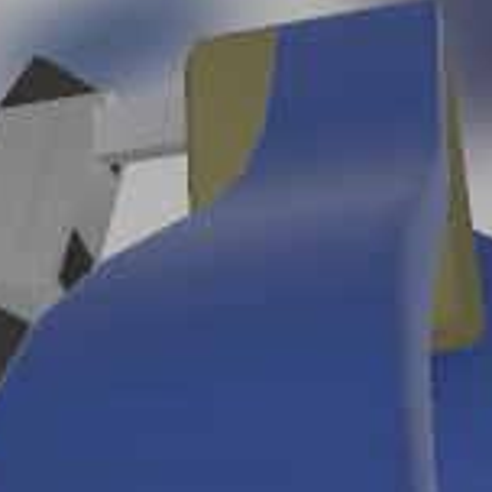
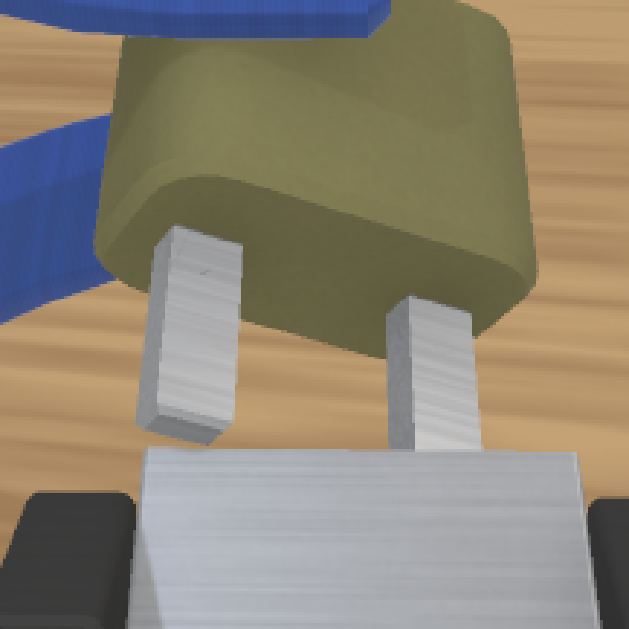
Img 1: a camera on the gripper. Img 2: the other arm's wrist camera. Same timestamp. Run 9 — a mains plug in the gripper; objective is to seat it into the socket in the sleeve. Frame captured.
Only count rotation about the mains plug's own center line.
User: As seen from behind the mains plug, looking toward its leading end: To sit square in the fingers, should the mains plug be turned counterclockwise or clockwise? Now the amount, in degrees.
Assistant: clockwise, 29 degrees

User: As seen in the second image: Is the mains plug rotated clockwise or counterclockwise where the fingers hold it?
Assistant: clockwise

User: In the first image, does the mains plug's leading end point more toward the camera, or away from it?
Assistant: away
